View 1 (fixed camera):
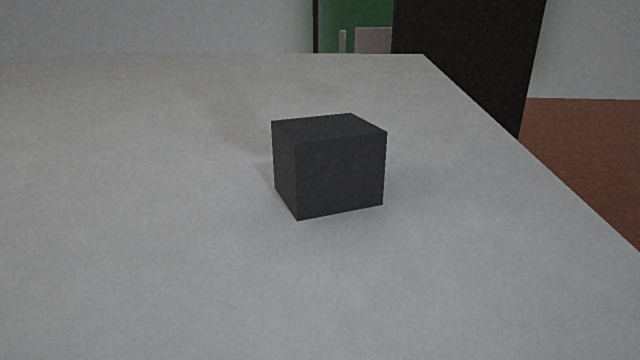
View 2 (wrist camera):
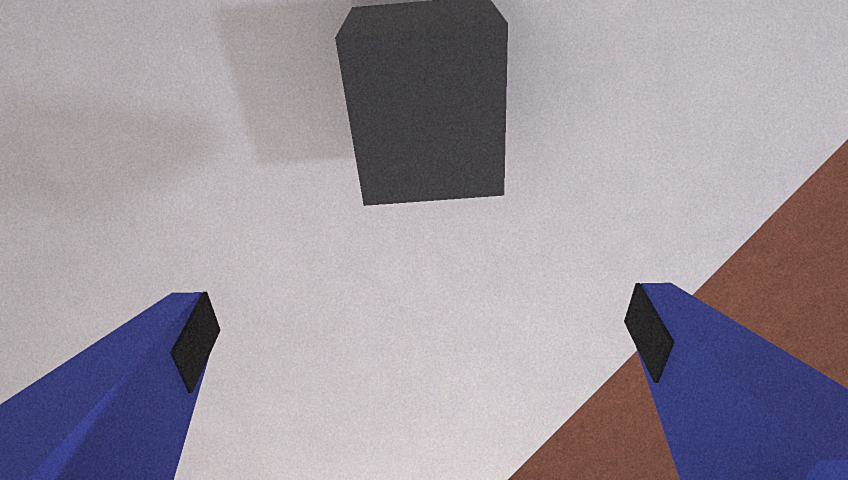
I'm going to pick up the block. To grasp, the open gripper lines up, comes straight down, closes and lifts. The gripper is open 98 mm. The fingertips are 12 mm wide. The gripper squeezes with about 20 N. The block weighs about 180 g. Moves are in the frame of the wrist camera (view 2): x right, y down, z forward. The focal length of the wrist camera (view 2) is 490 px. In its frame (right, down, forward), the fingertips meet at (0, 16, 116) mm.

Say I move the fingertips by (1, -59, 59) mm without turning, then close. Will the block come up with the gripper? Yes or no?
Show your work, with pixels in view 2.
Open fingertips: (287, 122) and (562, 117)
Their height above the table: 57 mm
Way in: clear.
Between the pads: nothing. They close 3 mm short of it.
Answer: No
